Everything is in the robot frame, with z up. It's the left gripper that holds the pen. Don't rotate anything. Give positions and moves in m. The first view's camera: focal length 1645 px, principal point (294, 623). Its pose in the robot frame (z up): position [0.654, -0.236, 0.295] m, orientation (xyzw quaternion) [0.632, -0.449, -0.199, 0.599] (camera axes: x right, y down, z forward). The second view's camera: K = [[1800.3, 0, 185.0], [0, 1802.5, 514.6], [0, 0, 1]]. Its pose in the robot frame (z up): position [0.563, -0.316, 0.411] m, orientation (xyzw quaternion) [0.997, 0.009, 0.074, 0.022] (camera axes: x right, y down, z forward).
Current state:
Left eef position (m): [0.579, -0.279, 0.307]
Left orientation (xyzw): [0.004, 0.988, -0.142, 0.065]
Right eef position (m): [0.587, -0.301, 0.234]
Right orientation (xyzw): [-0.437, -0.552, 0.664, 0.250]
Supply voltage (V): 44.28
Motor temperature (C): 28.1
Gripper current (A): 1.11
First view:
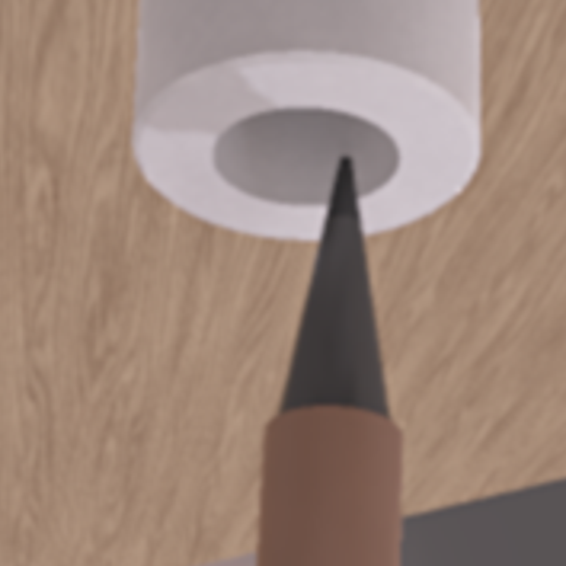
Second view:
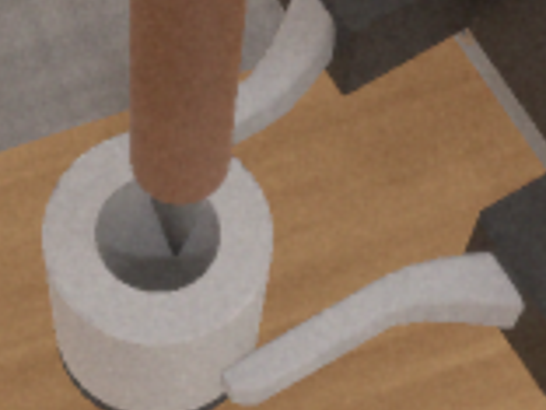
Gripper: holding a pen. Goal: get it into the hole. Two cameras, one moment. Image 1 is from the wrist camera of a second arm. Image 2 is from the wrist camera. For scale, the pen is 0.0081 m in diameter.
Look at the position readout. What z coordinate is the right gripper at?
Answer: 0.234 m
